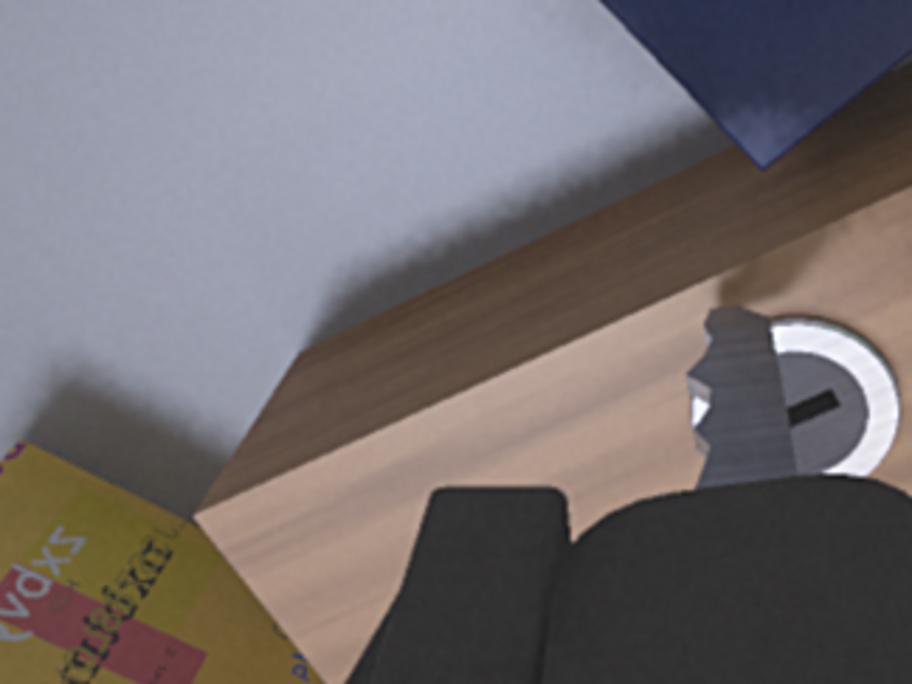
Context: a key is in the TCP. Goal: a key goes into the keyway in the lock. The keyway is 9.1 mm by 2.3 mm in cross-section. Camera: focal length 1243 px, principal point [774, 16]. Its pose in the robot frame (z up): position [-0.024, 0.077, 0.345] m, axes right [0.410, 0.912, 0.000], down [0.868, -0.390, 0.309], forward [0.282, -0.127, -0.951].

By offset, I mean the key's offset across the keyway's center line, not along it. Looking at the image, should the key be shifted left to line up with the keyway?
No
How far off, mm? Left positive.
7.1 mm
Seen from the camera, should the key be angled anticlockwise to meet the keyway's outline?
Yes
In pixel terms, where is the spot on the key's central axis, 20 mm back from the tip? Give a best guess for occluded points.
[736, 438]
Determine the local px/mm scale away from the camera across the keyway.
8.7
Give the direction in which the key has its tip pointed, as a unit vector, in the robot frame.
[0.01, -0.10, -0.99]
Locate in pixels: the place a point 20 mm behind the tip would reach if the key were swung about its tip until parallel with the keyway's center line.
[714, 449]
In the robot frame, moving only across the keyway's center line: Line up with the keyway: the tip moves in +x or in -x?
+x
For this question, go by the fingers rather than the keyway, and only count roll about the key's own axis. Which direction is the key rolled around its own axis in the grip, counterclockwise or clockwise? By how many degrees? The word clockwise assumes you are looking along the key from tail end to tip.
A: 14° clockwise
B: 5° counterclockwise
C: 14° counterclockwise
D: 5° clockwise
B
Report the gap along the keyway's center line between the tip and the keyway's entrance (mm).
0.3
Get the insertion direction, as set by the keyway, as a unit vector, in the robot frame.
[0.00, 0.00, -1.00]
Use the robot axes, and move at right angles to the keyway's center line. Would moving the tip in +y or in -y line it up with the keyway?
+y
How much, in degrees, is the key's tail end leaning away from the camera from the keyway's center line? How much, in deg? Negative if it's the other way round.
-3
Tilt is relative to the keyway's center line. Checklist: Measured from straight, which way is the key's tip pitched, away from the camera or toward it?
The tip is pitched 3° away from the camera.
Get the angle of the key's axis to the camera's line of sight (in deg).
29
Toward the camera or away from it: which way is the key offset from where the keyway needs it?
Toward
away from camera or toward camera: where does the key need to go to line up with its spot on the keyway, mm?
away from camera, 11.2 mm
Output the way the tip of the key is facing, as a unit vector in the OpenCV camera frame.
[-0.09, -0.26, 0.96]
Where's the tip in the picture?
[724, 315]
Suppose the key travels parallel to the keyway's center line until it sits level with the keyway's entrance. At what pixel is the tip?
[724, 313]
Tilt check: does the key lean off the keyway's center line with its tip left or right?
left
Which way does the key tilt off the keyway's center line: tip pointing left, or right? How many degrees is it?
5° left
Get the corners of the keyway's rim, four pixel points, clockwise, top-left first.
[748, 423], [831, 387], [842, 405], [759, 441]
